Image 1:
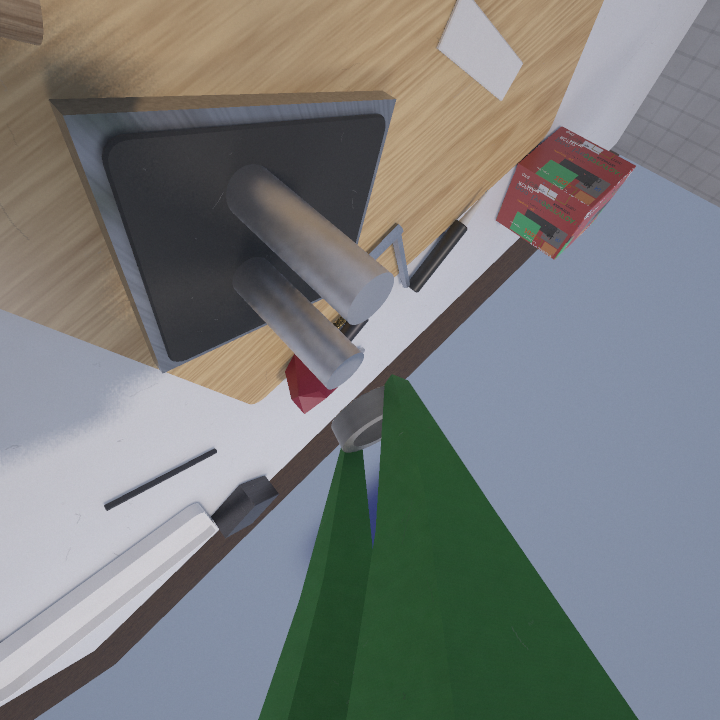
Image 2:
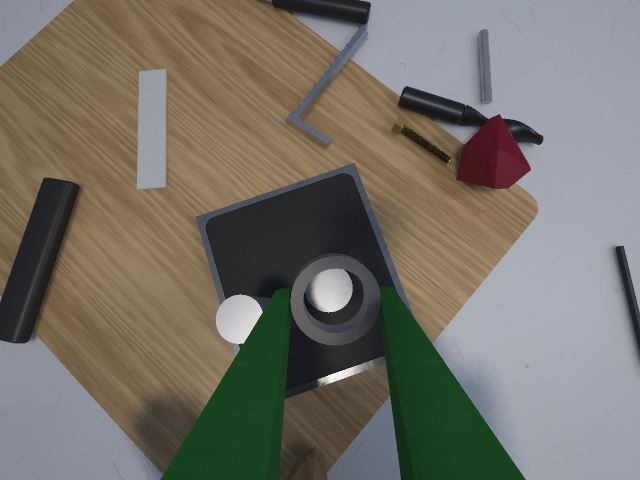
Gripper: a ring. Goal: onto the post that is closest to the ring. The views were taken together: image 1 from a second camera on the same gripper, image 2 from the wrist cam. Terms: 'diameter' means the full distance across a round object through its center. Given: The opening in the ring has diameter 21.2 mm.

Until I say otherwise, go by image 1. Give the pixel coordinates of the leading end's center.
(367,408)
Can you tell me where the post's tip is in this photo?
(345,371)
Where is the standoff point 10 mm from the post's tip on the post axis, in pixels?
(363,389)
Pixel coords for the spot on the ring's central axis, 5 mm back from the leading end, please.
(374,420)
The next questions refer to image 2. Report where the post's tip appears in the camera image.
(328,287)
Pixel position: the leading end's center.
(333,295)
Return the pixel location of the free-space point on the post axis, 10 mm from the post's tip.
(328,286)
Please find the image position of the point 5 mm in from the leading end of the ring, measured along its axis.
(334,298)
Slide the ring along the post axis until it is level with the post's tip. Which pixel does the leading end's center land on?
(333,296)
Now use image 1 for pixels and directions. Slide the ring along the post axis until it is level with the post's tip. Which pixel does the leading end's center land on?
(338,377)
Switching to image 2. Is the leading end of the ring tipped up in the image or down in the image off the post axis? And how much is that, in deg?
up, 14°
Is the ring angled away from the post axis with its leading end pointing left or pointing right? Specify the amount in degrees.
left, 5°
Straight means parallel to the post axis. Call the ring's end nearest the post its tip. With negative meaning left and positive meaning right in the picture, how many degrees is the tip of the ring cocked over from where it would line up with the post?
-5°
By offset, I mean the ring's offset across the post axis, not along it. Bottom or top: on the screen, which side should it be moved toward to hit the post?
top
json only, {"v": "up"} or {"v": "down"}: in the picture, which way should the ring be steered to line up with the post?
{"v": "up"}
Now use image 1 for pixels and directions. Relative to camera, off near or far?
Near
